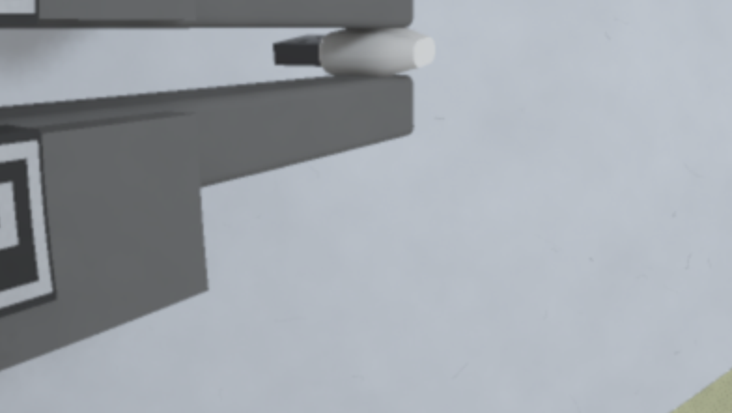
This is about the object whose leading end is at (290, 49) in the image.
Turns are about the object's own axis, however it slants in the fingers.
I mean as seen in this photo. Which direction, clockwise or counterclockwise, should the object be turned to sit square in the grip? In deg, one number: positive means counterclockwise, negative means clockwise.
-7.7

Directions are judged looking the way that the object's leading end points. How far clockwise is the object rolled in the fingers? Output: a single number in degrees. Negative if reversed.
-7.7

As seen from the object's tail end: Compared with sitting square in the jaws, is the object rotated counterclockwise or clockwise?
counterclockwise
